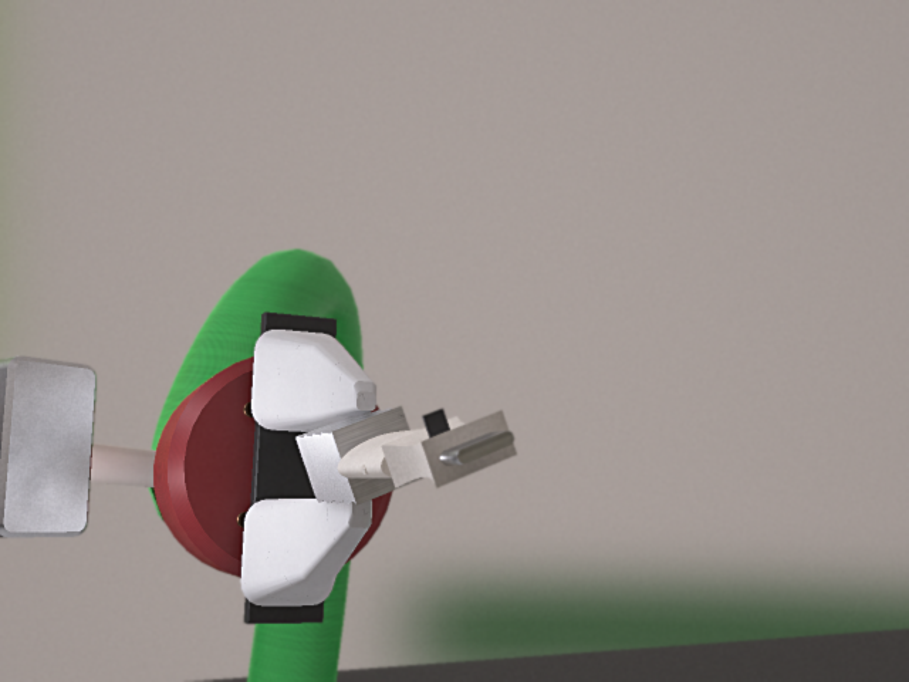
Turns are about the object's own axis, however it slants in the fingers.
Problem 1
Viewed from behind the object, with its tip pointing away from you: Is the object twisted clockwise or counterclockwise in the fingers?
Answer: Clockwise
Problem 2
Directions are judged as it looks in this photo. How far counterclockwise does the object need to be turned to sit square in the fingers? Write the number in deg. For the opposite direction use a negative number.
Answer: -23
